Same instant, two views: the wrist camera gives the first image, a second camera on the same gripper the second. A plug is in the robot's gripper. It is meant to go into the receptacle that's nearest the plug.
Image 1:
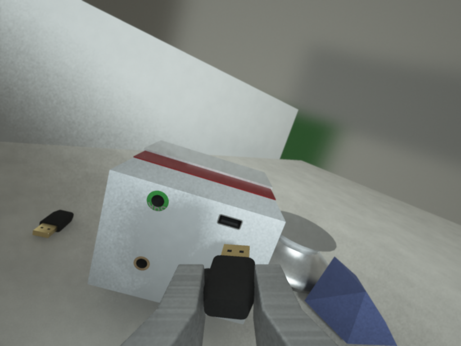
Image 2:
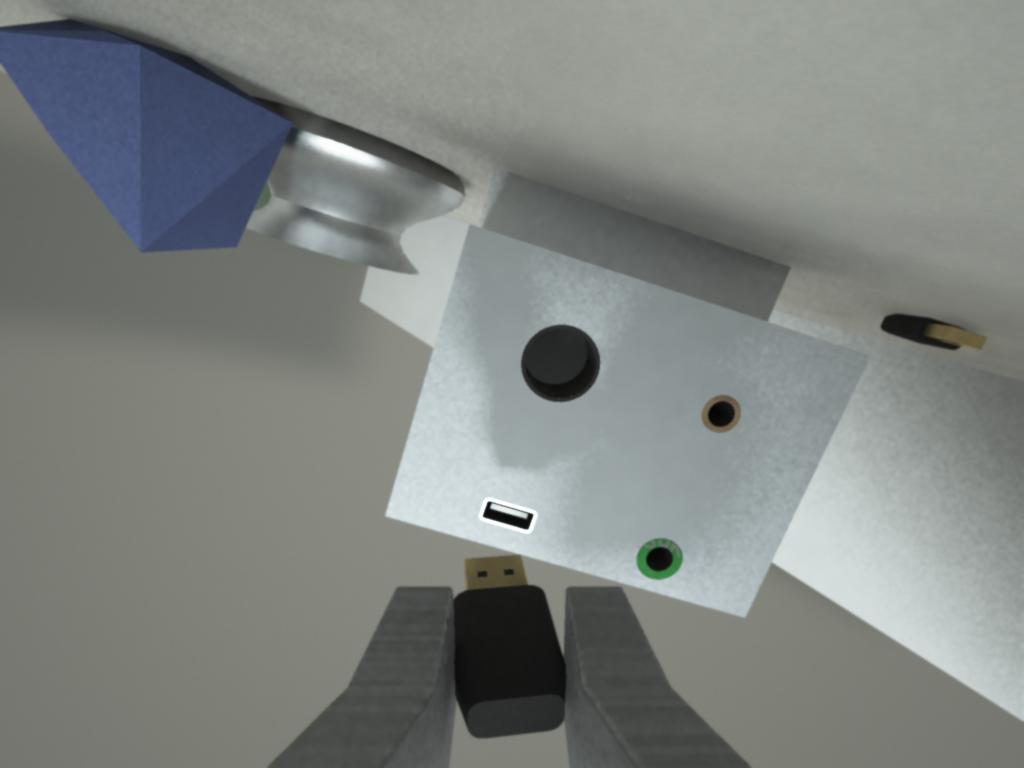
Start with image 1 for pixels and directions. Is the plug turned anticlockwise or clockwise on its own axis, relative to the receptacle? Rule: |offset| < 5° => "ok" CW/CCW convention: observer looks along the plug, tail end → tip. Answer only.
anticlockwise
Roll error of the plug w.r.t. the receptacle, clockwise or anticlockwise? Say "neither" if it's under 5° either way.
anticlockwise
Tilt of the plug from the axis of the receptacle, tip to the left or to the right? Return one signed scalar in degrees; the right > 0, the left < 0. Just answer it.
7
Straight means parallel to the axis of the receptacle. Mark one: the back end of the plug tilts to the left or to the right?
left
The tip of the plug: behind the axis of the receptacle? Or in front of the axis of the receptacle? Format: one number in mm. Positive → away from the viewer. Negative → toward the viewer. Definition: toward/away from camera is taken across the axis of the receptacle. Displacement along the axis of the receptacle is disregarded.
1
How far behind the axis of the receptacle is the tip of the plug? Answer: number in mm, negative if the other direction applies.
1
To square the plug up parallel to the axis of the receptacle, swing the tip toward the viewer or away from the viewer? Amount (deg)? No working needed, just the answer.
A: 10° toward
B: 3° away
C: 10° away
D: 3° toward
D
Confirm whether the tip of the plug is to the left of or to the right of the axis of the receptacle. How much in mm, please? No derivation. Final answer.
3 mm right
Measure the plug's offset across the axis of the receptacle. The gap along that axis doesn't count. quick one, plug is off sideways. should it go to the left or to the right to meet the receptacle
to the left
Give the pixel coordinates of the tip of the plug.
[236, 249]
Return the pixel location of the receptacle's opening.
[229, 222]
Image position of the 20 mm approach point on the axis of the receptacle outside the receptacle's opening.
[229, 241]
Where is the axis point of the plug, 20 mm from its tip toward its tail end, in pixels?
[231, 277]
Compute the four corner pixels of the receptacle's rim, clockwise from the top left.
[220, 214], [242, 221], [239, 229], [217, 222]
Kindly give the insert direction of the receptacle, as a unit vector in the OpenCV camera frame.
[0.00, -0.25, 0.97]
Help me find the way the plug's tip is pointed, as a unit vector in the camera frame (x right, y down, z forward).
[0.13, -0.20, 0.97]
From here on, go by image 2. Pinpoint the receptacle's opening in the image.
[508, 515]
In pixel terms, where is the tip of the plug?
[492, 565]
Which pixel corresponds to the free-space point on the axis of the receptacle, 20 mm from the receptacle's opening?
[508, 560]
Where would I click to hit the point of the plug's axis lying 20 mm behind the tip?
[504, 636]
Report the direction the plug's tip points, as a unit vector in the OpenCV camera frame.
[-0.13, -0.27, 0.95]
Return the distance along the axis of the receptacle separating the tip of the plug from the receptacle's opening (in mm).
24
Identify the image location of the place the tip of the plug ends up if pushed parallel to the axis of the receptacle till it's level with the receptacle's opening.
[495, 510]
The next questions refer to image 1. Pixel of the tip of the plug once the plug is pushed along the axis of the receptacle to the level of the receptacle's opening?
[235, 224]
